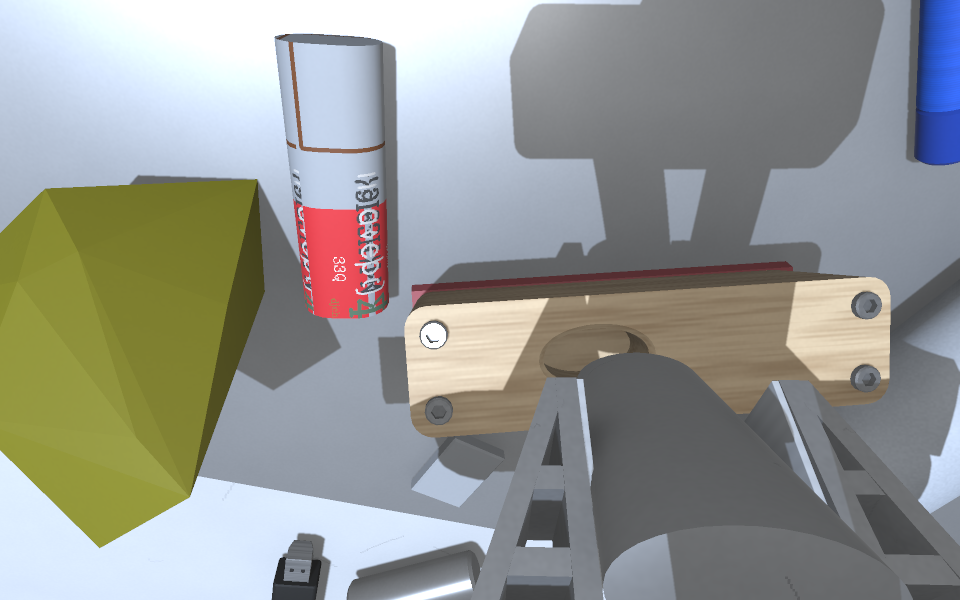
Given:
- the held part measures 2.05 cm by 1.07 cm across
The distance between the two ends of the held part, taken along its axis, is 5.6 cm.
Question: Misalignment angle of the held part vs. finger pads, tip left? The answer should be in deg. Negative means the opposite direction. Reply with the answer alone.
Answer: -6
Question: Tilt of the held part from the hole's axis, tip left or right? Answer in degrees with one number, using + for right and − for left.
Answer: 11
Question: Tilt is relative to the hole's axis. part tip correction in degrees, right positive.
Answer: -11
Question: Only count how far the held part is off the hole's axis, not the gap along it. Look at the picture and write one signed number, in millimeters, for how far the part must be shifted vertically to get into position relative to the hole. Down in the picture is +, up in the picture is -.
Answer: -1.8 mm
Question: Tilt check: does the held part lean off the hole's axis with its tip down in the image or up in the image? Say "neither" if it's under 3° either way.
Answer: neither
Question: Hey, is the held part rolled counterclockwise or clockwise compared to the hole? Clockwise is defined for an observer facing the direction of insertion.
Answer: clockwise
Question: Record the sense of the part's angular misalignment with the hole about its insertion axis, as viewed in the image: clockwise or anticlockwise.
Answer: clockwise
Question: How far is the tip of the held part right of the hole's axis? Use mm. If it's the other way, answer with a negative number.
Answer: 3.3
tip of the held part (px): (637, 383)
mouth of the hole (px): (597, 357)
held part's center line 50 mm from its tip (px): (725, 547)
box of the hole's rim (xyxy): [544, 329, 649, 385]
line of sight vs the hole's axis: 19°
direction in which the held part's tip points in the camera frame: [0.14, -0.12, 0.98]
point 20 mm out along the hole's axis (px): (631, 383)
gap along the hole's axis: 13.3 mm
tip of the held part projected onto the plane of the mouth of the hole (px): (614, 366)
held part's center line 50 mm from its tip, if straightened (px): (850, 539)
